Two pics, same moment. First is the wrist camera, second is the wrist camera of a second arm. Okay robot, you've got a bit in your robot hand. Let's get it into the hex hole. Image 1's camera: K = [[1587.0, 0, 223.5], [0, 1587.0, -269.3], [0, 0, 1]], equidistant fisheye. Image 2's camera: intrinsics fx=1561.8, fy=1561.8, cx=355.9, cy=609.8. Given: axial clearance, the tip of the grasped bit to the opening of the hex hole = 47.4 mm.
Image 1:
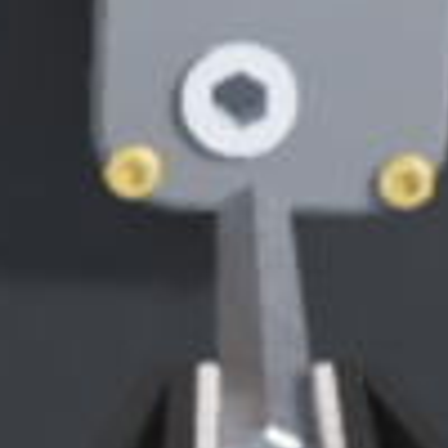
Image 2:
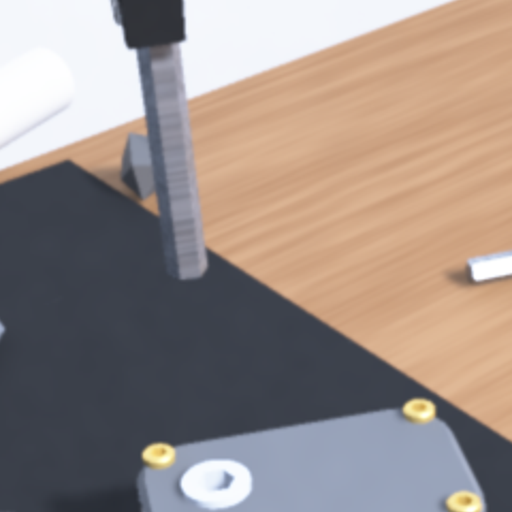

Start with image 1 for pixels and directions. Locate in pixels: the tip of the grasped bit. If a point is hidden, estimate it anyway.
x=253, y=219
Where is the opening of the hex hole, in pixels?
x=239, y=101
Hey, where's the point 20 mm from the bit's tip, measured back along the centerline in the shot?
x=257, y=292
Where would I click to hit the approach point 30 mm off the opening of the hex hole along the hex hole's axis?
x=242, y=167
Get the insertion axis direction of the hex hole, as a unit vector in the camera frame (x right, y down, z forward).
[0.00, 0.00, 1.00]
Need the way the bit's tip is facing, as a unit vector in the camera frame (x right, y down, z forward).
[0.00, 0.00, 1.00]
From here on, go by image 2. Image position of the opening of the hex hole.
x=215, y=480
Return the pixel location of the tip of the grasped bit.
x=187, y=271
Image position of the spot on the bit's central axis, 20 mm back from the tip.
x=173, y=168
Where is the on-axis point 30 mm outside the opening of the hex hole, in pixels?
x=199, y=352
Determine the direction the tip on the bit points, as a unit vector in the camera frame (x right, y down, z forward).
[0.05, 0.75, 0.66]
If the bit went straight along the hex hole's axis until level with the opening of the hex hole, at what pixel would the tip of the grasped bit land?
x=215, y=482
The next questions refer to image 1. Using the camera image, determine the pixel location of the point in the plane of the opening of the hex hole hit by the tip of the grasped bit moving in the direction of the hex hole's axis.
x=246, y=103
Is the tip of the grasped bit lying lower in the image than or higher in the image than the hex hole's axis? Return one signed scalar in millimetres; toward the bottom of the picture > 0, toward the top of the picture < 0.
0
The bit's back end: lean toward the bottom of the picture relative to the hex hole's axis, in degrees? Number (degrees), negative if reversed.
0
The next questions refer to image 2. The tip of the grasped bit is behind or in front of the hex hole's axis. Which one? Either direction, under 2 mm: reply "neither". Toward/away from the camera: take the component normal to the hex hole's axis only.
neither
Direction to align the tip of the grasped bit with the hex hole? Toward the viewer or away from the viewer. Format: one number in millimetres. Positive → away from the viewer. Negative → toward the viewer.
1
